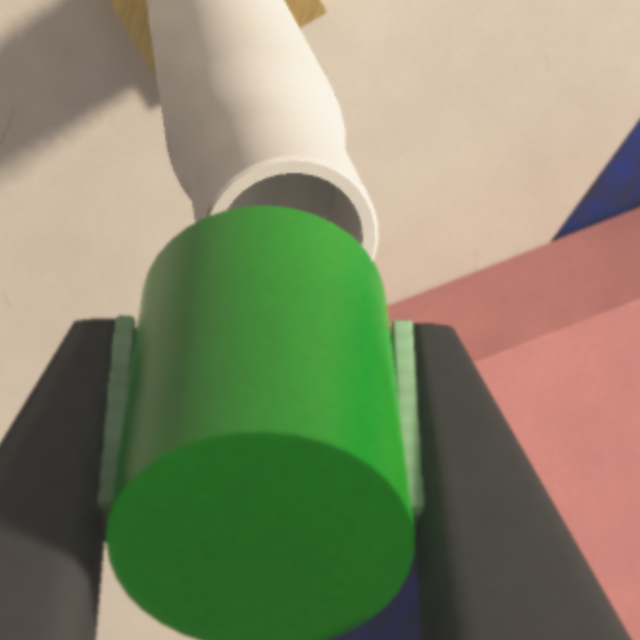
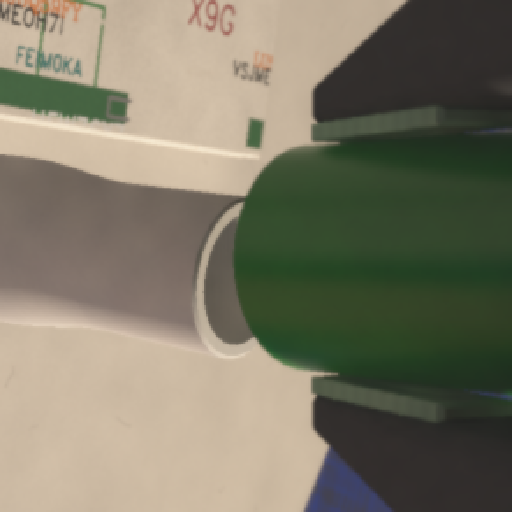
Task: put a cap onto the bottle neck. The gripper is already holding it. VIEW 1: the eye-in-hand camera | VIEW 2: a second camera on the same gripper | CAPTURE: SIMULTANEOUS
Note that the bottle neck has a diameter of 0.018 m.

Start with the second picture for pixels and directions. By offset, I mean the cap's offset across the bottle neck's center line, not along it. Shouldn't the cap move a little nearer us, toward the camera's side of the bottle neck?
No

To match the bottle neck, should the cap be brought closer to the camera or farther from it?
Farther

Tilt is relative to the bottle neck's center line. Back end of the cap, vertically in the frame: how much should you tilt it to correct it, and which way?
6°, down

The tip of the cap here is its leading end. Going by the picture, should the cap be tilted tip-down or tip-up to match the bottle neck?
tip-up

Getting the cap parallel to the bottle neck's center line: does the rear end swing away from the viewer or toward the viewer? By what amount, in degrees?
10 deg away
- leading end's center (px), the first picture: (263, 309)
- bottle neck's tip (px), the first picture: (290, 242)
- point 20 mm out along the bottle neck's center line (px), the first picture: (320, 334)
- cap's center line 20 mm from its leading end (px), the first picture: (261, 450)
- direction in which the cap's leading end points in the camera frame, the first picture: [0.01, -0.59, 0.81]
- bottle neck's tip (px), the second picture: (243, 278)
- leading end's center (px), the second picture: (310, 257)
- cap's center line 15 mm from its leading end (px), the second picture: (442, 260)
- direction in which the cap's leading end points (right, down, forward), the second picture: [-0.56, 0.00, 0.83]
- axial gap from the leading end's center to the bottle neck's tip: 9.3 mm
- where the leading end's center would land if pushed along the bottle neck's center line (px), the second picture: (232, 245)
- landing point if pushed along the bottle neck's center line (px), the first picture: (253, 268)

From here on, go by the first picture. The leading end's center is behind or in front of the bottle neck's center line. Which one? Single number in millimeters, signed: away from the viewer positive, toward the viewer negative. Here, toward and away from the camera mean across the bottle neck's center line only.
1.6

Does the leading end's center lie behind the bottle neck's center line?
yes
